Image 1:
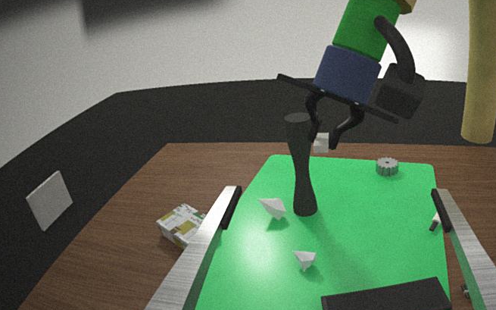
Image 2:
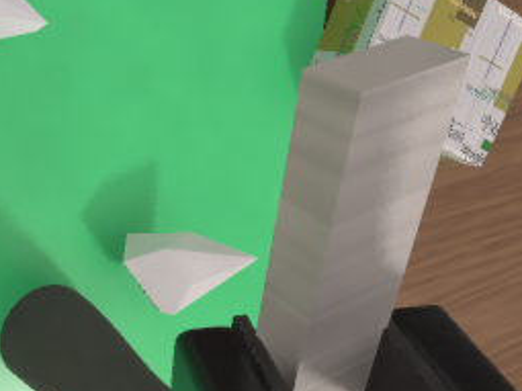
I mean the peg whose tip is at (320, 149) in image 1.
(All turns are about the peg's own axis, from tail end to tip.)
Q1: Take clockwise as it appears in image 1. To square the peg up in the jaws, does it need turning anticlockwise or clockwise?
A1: clockwise
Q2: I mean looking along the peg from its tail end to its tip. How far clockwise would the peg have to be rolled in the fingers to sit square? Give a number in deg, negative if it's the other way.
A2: -22.5
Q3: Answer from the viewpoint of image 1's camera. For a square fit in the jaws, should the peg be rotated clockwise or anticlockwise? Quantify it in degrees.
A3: clockwise, 22.5°
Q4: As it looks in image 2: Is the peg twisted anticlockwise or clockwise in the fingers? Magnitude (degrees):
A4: anticlockwise, 22.5°
